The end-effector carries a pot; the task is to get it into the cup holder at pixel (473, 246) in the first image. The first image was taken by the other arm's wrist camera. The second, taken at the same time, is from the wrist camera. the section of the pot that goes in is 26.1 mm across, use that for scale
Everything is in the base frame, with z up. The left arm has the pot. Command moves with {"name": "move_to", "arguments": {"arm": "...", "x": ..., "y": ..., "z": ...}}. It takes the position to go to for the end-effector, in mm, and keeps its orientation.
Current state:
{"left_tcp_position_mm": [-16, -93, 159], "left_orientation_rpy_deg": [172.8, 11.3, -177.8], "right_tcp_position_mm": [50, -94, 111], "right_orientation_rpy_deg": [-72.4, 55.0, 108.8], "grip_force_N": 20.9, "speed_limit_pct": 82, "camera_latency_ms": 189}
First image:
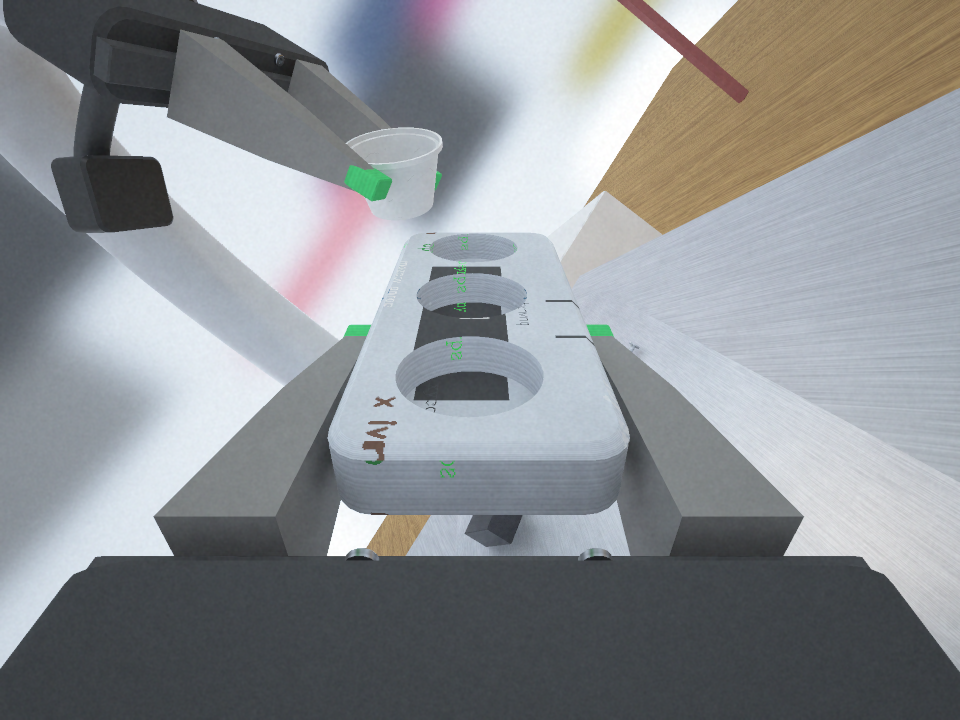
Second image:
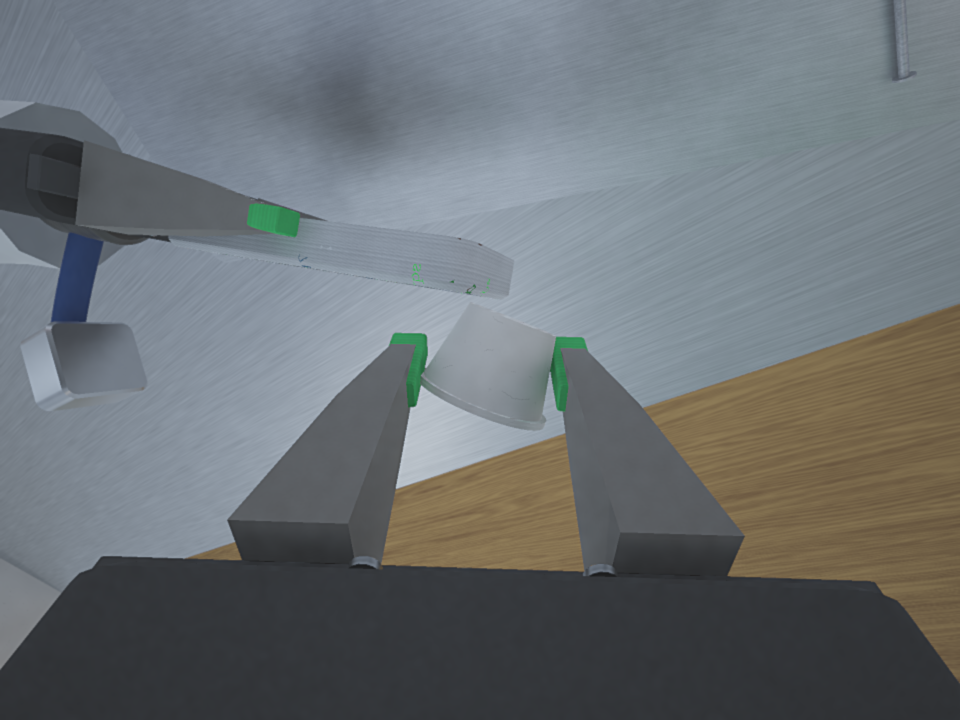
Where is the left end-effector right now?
[-16, -93, 159]
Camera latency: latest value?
189 ms
